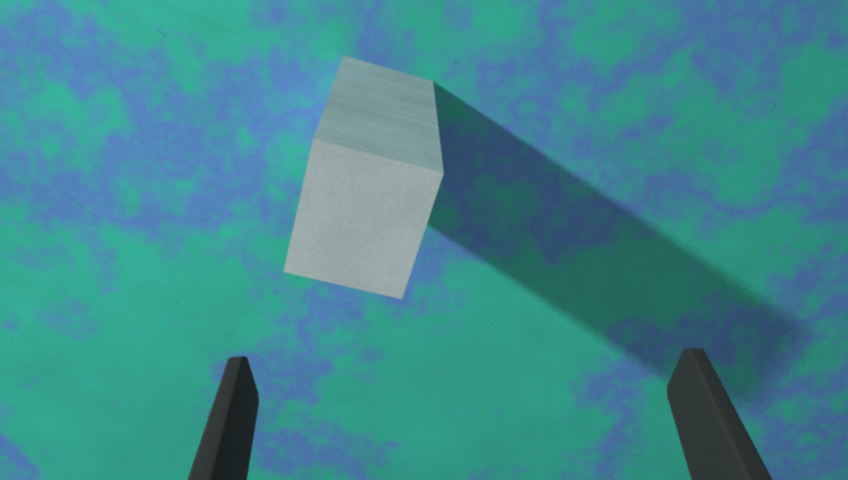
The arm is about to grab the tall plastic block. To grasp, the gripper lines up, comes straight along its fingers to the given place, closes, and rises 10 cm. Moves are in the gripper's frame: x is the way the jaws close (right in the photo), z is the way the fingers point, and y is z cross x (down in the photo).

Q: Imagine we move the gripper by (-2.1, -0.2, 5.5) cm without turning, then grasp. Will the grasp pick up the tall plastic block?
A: Yes

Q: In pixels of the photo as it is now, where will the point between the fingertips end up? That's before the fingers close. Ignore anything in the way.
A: (371, 194)

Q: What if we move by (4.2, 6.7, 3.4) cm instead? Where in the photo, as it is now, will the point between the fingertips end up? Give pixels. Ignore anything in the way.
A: (582, 402)

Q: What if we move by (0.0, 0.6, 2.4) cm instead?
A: (457, 304)

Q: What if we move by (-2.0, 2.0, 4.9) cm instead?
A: (380, 269)

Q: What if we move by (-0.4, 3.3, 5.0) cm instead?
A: (436, 295)
